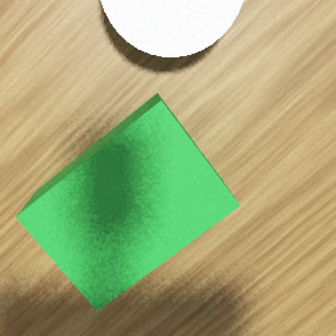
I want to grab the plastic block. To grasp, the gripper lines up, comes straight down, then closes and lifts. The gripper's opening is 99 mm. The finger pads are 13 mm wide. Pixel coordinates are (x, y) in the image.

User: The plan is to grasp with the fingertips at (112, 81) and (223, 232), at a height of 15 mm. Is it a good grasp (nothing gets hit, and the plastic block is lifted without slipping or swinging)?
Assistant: Yes
